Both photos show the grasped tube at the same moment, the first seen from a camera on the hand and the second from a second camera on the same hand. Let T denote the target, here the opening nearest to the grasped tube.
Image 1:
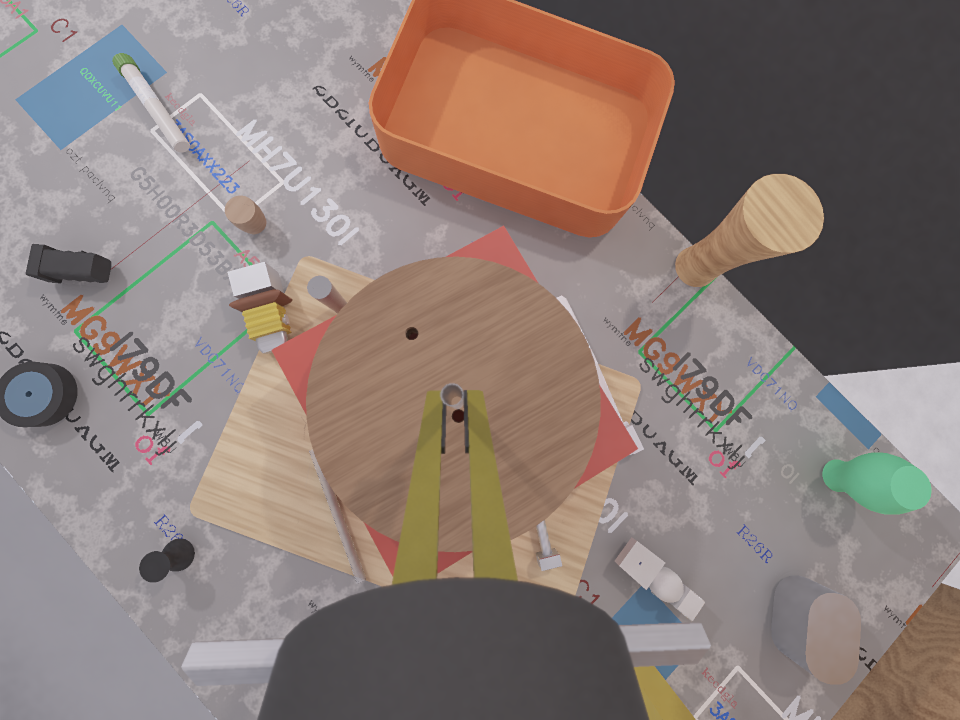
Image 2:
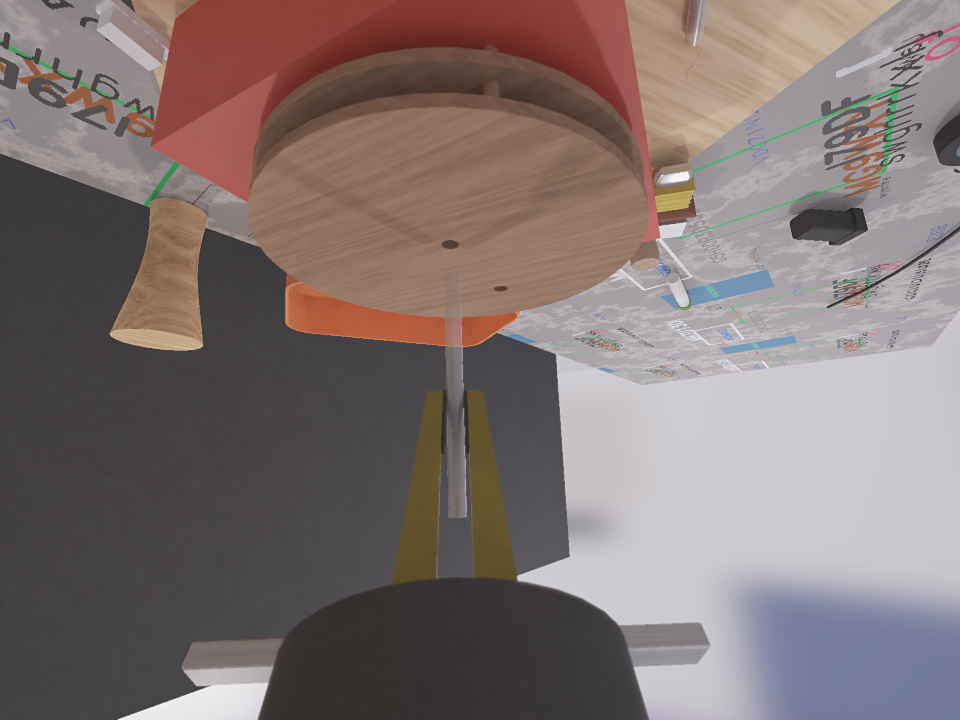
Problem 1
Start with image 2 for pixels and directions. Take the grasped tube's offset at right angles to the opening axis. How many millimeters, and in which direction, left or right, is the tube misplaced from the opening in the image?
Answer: 0.9 mm, right
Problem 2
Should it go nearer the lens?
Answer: Yes
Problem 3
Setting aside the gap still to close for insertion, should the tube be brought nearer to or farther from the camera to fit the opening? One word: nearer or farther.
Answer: nearer
